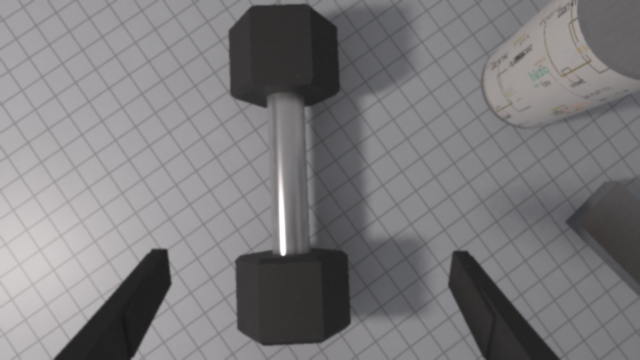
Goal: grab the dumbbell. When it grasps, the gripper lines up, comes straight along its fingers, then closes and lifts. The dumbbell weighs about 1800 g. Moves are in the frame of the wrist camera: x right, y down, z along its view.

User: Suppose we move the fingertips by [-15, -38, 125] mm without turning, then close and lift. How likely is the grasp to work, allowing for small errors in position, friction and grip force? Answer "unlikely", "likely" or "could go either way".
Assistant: could go either way

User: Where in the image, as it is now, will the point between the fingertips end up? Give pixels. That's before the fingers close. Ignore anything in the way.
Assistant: [291, 171]

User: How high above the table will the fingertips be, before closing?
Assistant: 23 mm
